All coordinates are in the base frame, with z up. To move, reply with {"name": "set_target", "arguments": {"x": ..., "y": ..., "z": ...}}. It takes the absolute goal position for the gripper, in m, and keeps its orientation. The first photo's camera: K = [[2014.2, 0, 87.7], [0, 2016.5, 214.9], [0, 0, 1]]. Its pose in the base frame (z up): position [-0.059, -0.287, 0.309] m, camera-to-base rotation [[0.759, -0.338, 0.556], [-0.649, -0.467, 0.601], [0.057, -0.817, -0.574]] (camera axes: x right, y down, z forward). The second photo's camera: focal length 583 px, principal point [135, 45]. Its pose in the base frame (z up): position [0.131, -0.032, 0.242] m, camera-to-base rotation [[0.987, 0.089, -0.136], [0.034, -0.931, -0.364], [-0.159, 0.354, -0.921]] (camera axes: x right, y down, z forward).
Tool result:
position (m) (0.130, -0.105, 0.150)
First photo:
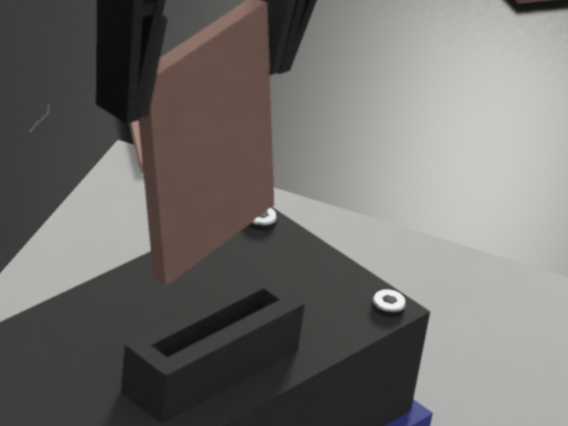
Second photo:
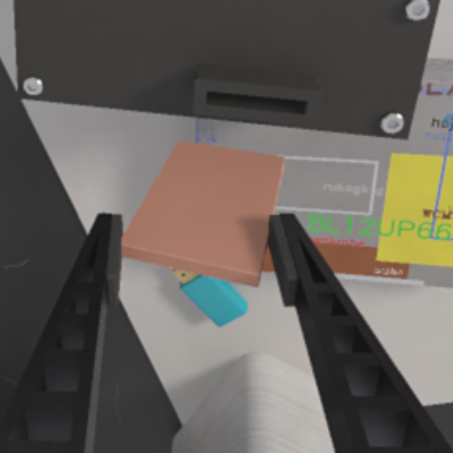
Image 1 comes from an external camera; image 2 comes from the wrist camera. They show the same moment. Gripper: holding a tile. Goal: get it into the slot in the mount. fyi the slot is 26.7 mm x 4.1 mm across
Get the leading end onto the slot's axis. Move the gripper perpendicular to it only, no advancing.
{"name": "set_target", "arguments": {"x": 0.136, "y": -0.102, "z": 0.150}}
